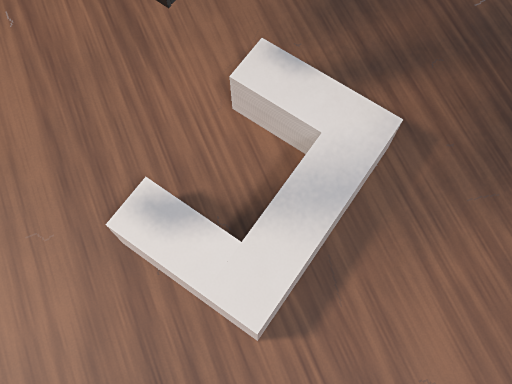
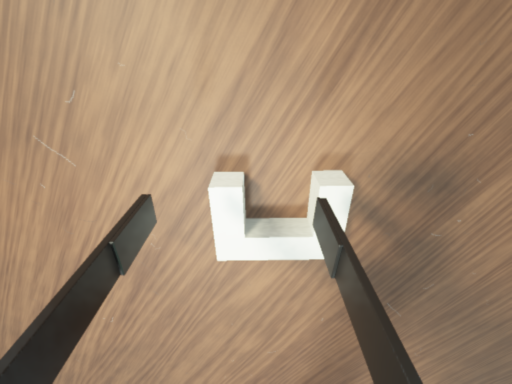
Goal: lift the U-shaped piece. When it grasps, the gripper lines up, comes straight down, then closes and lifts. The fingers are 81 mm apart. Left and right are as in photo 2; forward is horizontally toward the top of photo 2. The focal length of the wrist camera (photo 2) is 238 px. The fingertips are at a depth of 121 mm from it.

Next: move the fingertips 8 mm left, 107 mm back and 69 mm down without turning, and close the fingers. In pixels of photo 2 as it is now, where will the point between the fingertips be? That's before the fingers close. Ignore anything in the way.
(236, 263)

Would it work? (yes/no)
no

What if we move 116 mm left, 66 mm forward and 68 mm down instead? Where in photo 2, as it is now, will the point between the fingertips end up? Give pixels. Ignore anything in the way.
(52, 61)

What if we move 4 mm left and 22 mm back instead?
(229, 242)

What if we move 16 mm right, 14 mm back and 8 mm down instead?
(265, 223)

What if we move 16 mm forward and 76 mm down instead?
(241, 137)

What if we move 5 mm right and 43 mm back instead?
(247, 270)

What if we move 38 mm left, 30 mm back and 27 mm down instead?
(183, 225)

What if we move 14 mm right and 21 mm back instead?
(262, 242)

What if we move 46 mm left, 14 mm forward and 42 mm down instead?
(165, 154)
